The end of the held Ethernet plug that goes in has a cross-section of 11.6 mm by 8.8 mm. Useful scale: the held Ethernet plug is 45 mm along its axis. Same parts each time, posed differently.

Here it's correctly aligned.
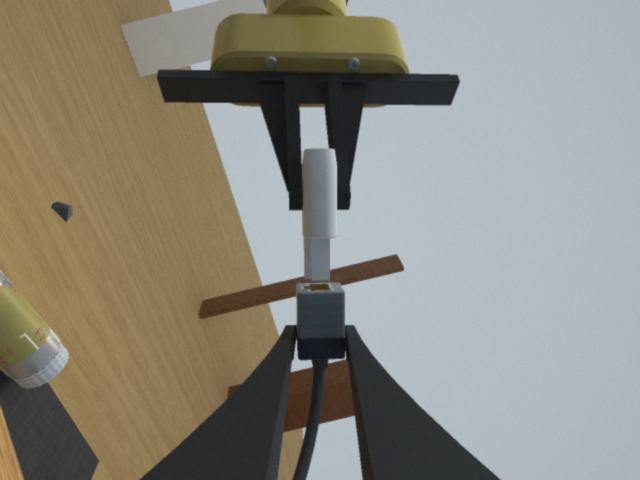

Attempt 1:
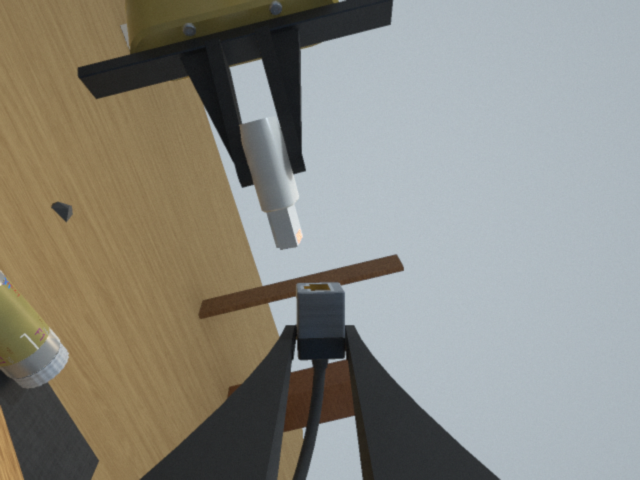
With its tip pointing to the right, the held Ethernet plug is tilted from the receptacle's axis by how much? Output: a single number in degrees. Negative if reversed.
14
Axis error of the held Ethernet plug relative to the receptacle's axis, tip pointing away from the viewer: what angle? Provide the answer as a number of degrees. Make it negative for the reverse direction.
10
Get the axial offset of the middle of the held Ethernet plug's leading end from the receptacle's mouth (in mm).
15.5

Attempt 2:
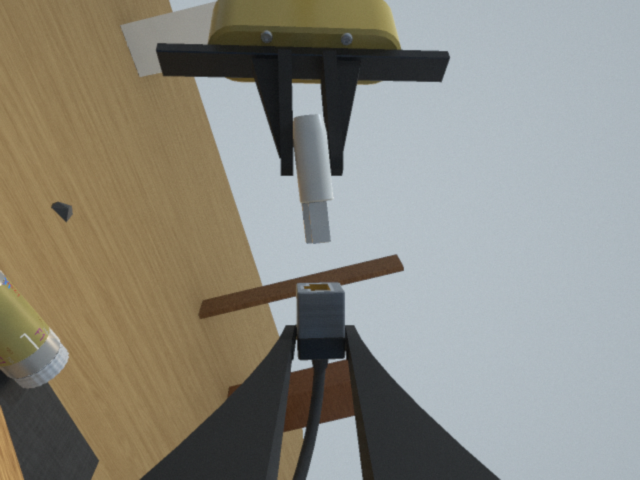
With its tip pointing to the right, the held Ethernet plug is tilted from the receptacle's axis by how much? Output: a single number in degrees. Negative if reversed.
6
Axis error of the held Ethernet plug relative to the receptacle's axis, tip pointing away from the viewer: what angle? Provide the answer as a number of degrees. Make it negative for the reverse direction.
0
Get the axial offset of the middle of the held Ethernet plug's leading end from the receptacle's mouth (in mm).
15.9
